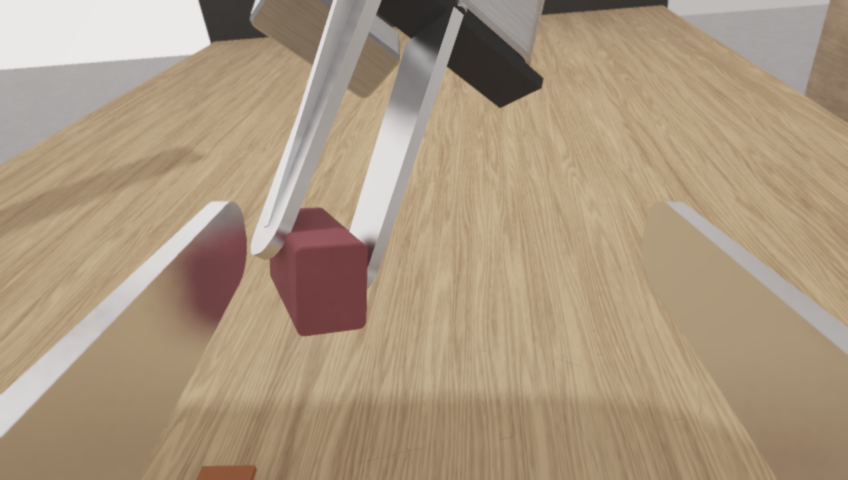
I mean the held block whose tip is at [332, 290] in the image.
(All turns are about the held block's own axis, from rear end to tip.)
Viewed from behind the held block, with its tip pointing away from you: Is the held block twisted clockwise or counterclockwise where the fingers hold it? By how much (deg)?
30 degrees clockwise
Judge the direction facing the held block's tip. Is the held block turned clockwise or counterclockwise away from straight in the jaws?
Counterclockwise
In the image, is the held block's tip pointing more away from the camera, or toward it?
Toward
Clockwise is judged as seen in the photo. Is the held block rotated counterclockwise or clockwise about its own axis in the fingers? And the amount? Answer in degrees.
30 degrees counterclockwise
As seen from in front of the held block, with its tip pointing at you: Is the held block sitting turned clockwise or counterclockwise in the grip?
Counterclockwise
